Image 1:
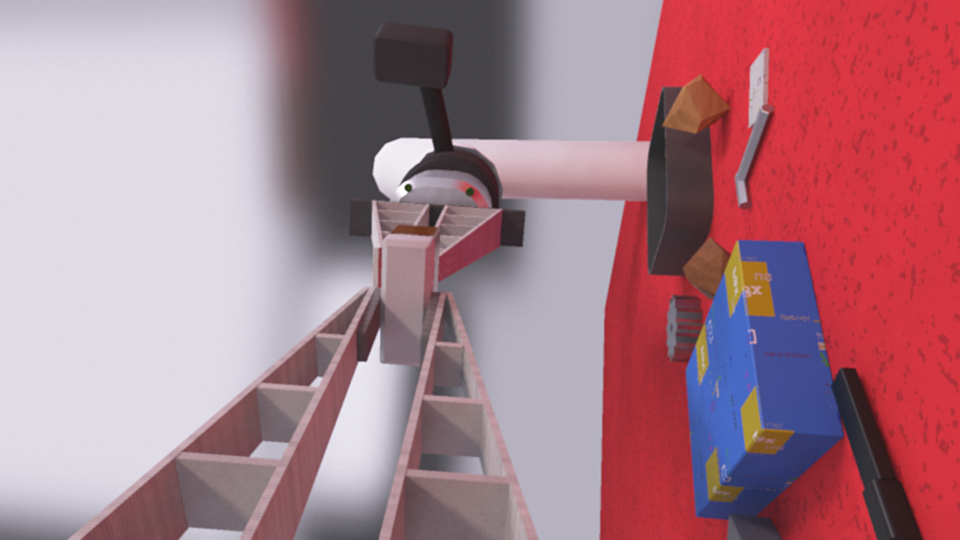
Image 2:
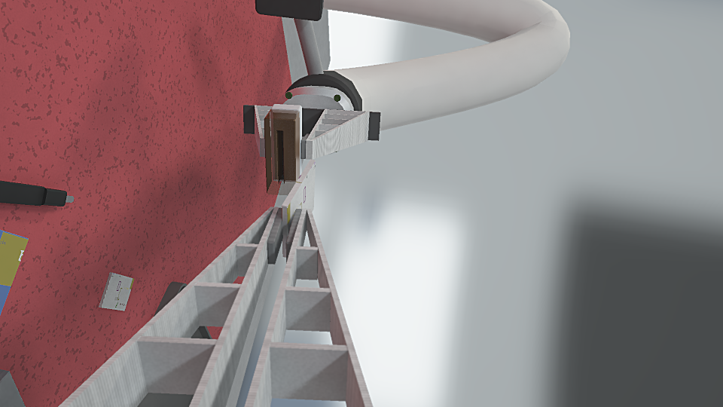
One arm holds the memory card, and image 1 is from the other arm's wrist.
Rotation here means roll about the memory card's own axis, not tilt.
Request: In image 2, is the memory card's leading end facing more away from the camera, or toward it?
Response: away

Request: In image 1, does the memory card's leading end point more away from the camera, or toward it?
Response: toward

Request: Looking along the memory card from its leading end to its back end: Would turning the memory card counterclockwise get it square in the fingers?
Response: no

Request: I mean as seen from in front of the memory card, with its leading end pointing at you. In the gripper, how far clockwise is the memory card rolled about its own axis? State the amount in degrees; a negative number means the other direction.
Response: -2
